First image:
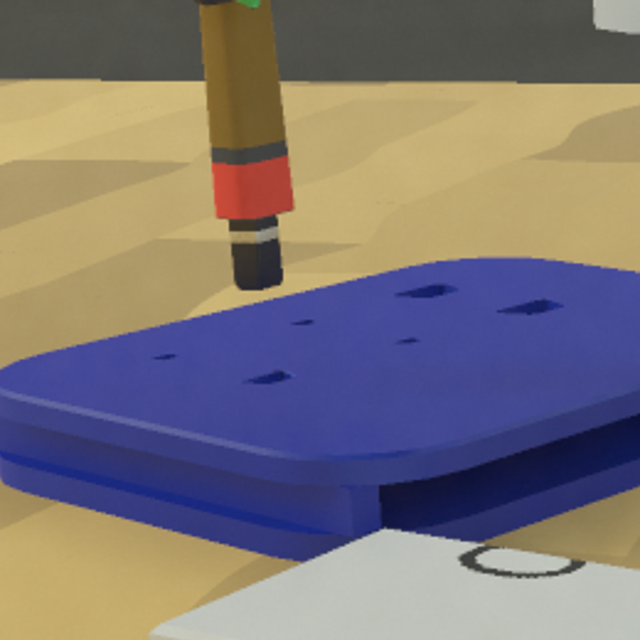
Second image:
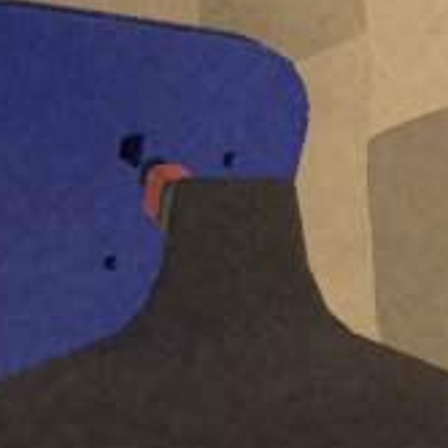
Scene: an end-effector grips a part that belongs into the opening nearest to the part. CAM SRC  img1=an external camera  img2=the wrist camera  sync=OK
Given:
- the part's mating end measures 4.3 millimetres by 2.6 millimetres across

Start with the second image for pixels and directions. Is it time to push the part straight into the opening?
No. Turn the part 4° clockwise, as seen from its back end. Then push it straight in.
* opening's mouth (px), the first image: (270, 377)
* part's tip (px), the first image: (262, 286)
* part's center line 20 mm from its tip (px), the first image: (239, 49)
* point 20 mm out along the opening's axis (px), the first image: (251, 145)
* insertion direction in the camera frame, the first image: [0.03, 0.95, 0.31]
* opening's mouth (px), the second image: (131, 150)
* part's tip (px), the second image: (149, 171)
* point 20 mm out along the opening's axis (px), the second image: (179, 209)
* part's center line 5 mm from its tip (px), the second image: (161, 185)
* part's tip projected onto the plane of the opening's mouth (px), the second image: (131, 150)
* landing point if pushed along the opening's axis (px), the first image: (270, 377)

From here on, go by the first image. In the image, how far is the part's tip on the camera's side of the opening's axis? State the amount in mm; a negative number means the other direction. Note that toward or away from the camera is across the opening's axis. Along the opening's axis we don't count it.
0.0
